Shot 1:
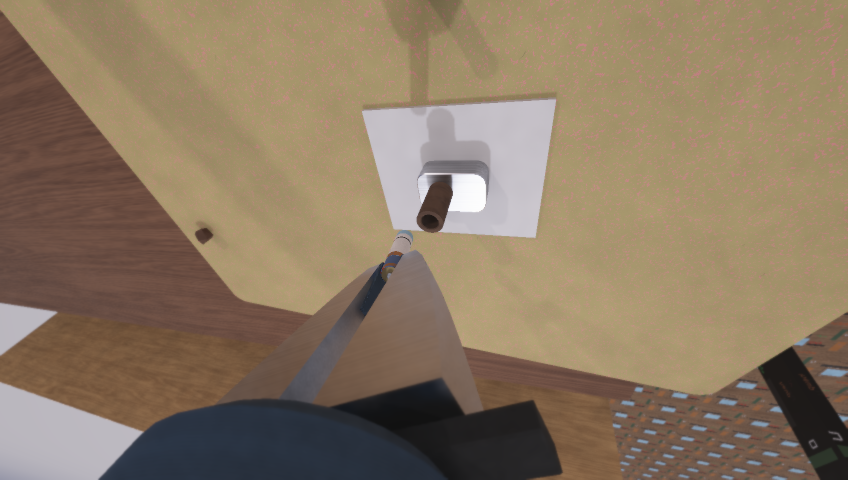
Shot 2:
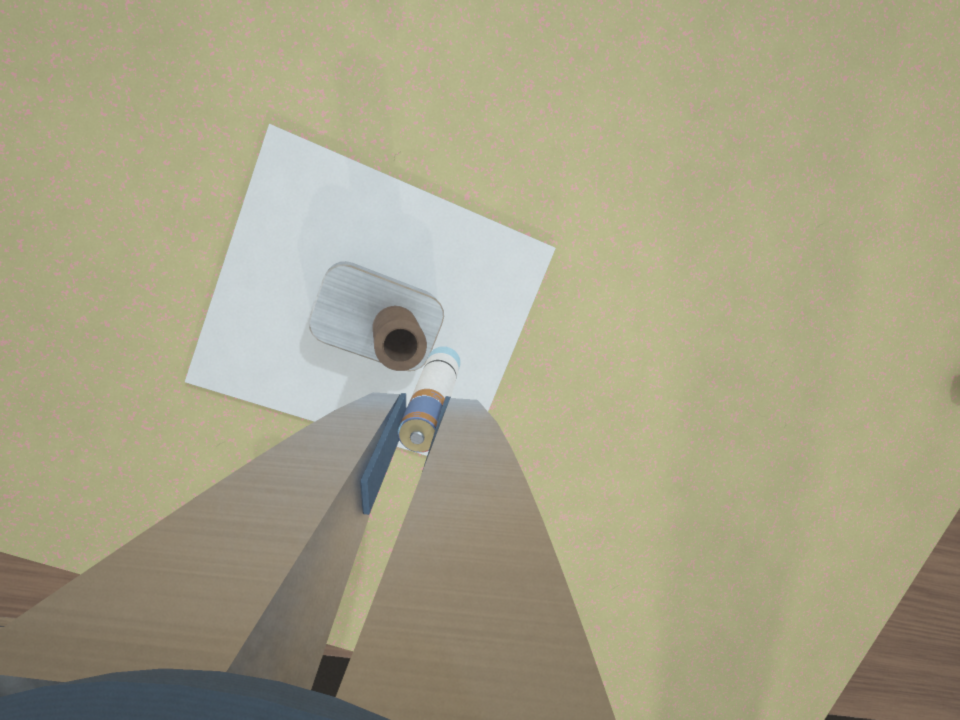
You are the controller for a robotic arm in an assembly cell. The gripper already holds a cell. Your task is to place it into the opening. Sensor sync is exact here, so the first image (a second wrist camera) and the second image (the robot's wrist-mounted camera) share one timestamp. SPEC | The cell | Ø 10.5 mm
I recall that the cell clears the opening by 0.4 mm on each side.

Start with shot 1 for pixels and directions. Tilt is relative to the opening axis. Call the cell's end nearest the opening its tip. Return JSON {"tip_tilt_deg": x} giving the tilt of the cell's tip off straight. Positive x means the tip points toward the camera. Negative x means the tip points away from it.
{"tip_tilt_deg": -20}
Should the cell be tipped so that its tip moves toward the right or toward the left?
Its tip should move toward the right.
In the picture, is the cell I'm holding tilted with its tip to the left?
Yes
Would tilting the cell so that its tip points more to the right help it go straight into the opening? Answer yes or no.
yes
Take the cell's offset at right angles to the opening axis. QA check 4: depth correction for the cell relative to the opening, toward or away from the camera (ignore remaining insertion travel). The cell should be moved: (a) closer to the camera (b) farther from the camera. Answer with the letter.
a
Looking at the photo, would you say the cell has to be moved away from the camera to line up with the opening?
No
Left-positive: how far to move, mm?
-11 mm
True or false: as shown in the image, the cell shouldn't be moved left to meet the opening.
True
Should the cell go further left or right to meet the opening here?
right
